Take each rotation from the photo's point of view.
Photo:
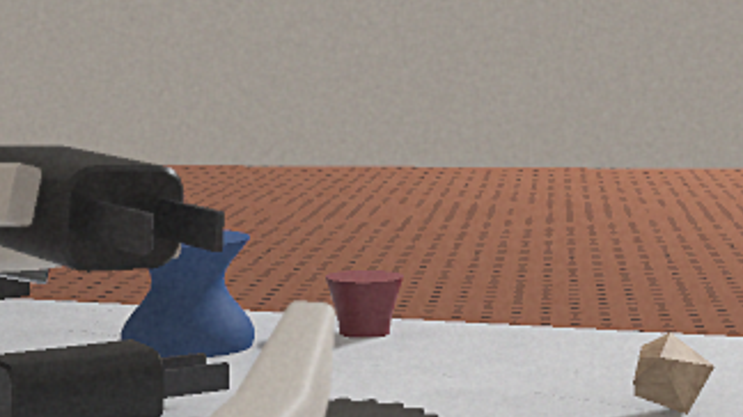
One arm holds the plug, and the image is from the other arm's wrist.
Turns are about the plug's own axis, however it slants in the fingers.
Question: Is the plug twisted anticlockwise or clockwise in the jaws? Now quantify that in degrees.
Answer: anticlockwise, 13°

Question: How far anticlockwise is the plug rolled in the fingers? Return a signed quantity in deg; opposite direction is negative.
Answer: 13
